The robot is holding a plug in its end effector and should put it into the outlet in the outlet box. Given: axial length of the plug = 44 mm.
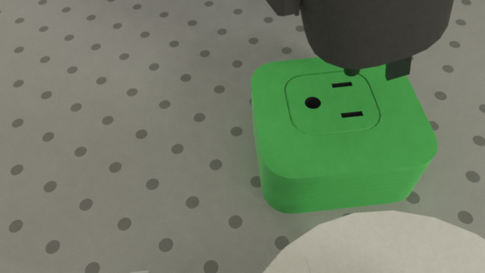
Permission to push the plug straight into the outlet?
Not yet. Tilt the plug's top 11° right and 10° away from the camera, pivoting on its leading end. Roll it 2° clockwise, as seen from its top. Shift the plug 0.0092 m left and 0.0053 m toward the camera. Then slide it straight in.

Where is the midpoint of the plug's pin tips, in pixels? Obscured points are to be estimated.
[371, 65]

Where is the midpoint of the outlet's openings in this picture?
[331, 100]

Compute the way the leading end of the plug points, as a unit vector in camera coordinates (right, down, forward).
[0.28, 0.47, 0.84]

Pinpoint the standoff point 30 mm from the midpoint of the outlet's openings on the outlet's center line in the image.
[346, 24]

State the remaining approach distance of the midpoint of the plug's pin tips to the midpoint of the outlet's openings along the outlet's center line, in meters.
0.0132 m

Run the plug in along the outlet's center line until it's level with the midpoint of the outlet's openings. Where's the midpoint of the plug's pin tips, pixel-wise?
[362, 95]
